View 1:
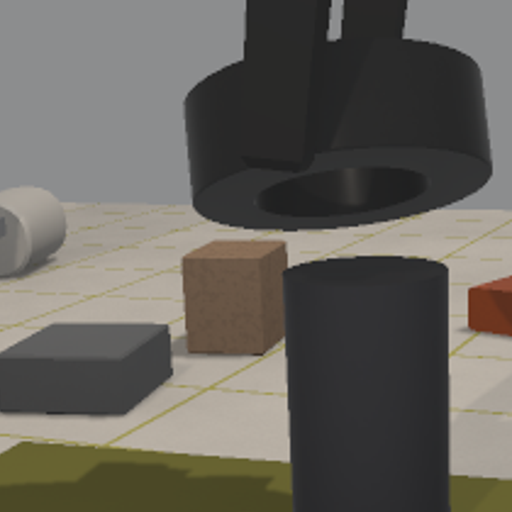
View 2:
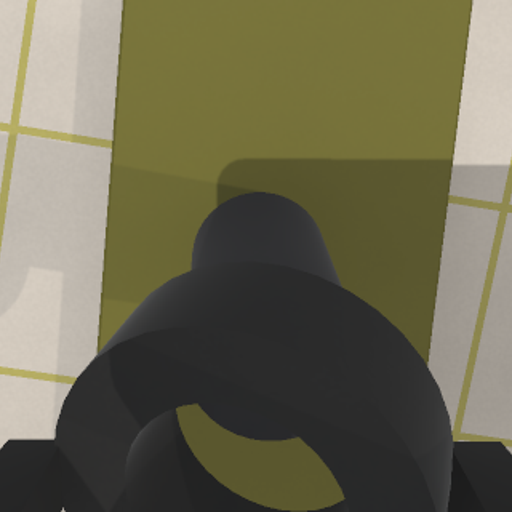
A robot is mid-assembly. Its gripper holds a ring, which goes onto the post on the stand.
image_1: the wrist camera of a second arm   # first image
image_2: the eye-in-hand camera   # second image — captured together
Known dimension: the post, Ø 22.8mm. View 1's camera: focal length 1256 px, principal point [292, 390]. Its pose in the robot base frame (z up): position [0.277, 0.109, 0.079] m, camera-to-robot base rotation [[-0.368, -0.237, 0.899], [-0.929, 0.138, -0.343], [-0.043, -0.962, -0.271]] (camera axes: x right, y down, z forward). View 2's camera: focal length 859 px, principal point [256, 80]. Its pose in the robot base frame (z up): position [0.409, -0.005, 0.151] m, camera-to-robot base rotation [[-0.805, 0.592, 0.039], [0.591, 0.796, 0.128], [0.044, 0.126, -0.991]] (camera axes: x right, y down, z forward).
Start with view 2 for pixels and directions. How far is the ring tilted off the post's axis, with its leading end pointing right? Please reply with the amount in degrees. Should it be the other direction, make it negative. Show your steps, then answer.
Leading end at [272, 422]
10 mm back along its center line: [245, 482]
If it were straight, that would be at [278, 472]
The difference has a component of 34.7 px left
At about 9.6 px/mm, that's 34.7 / 9.6 = 3.6 mm
Its tail end leans asin(3.6 / 10) = 21° that way, so its leading end points right
Answer: 21

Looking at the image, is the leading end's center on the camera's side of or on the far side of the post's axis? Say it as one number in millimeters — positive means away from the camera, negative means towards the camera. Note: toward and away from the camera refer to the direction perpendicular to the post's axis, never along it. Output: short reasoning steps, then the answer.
View 2: leading end at [272, 422], post at [273, 357]
View 1: leading end at [342, 193], post at [364, 270]
Let g be the gap along the axis, d the offset away from view 2's camera, and s the offset to the right in view 2
s ≈ -1.1 mm
In view 2 it looks 7.1 mm out along the axis: 0.43 g + 0.9 d + 0.01 s = 7.1
In view 1 it looks 10.5 mm out along the axis: 0.98 g + 0.01 d - 0.18 s = 10.5
Solving: g = 10.5 mm, d = 2.9 mm
Answer: 2.9

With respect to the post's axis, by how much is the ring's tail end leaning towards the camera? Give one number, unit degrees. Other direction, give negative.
-6
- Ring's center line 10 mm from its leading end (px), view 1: [334, 122]
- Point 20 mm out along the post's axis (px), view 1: [360, 122]
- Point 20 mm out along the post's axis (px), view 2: [285, 442]
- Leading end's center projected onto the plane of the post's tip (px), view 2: [267, 379]
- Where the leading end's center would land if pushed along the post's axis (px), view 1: [344, 269]

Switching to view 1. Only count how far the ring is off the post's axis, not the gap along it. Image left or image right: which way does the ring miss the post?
Image left

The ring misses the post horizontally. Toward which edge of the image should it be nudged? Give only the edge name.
right
